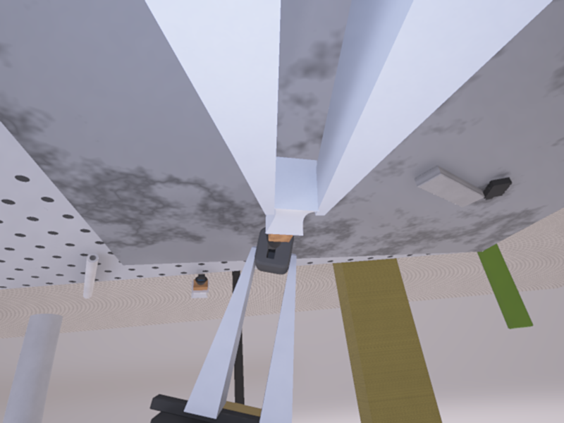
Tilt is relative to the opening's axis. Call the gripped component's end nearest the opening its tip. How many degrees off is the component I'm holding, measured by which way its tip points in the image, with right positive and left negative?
-7°

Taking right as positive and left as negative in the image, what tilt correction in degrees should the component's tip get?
7°

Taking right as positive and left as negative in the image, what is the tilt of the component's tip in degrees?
-7°

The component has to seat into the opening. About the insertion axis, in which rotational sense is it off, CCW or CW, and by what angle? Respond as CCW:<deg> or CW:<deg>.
CCW:10

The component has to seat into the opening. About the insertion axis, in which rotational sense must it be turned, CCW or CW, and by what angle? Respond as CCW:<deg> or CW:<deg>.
CW:10
